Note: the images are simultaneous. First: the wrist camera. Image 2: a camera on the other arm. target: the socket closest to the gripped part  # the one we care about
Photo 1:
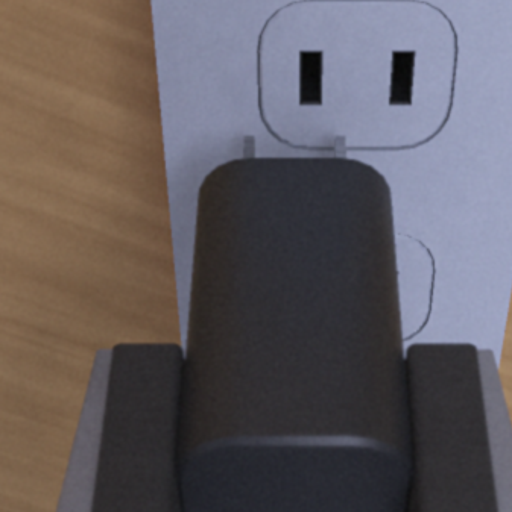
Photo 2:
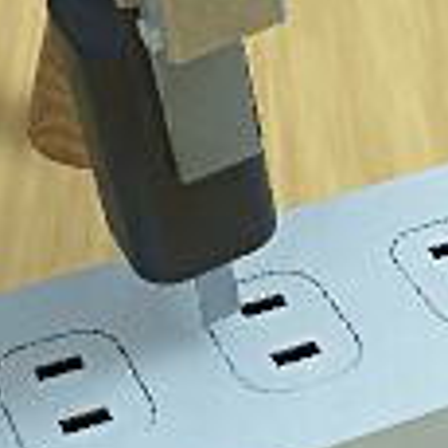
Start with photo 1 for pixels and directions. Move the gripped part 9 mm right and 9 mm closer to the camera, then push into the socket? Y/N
No. Swing the gripped part's back end 10 deg closer to the camera, pivoting on its tip. Then make that move, and slide it straight in.
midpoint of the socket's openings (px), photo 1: (356, 78)
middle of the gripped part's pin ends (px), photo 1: (294, 151)
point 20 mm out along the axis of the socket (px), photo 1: (362, 149)
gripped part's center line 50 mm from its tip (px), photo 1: (294, 428)
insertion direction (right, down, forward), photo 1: [0.00, -0.68, 0.73]
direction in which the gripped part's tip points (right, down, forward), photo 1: [0.00, -0.80, 0.61]
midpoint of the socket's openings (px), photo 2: (279, 329)
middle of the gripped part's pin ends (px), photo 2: (208, 293)
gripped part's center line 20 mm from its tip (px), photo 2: (187, 204)
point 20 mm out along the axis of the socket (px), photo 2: (279, 234)
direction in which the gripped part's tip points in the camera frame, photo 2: [0.18, 0.81, 0.56]
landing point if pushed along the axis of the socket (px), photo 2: (208, 312)
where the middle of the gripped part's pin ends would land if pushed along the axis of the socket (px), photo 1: (294, 137)
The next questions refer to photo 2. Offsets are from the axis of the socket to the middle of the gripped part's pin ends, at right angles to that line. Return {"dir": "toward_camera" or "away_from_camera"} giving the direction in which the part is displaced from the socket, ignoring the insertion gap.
{"dir": "away_from_camera"}
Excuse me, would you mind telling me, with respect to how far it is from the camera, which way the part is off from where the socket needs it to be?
Too far from the camera
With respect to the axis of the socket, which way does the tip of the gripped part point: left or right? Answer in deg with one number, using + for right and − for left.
9
